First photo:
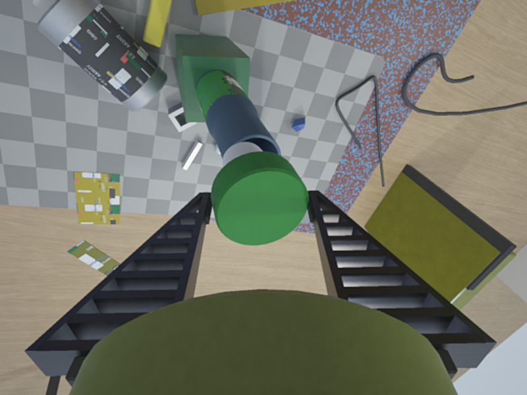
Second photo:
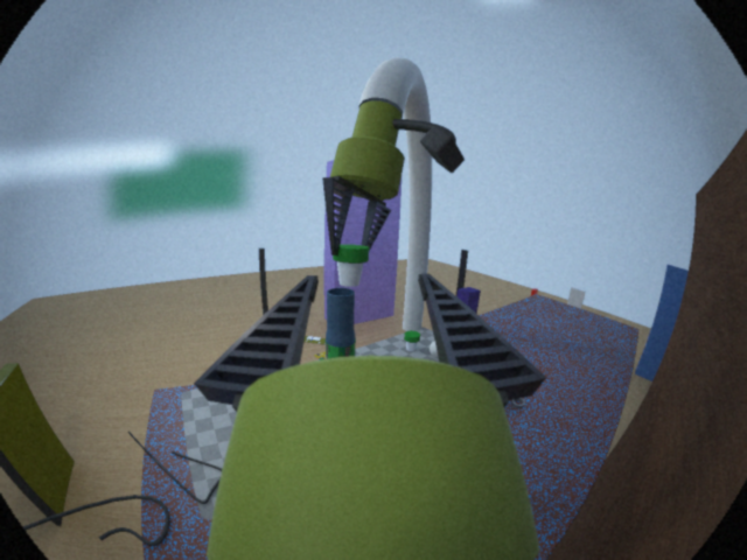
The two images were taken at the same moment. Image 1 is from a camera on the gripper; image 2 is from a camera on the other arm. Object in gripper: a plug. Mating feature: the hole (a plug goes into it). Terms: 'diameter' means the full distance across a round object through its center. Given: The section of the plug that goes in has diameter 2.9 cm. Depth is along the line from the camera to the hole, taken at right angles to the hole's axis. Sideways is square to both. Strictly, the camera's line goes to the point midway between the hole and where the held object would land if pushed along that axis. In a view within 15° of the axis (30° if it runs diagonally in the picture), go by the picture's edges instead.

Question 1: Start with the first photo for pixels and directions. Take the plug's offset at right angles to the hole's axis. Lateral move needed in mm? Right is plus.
5.2 mm
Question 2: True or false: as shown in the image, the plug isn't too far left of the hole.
False
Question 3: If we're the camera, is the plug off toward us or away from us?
toward us
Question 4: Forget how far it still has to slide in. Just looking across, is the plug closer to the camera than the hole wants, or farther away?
closer
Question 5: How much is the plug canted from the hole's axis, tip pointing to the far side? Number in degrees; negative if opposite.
1
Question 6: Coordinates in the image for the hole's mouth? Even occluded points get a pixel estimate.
(254, 161)
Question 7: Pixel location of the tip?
(243, 161)
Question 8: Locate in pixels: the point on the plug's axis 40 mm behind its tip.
(261, 206)
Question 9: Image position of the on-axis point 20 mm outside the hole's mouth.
(263, 179)
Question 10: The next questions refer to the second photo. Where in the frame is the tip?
(349, 284)
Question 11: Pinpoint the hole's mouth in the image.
(340, 291)
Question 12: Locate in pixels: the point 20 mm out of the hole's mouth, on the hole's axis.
(340, 274)
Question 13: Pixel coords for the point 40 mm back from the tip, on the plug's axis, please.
(351, 249)
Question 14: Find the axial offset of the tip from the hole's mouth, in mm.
8.7 mm
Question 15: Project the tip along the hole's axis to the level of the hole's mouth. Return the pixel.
(349, 291)
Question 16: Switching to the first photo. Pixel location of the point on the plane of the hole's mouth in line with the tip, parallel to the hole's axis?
(239, 153)
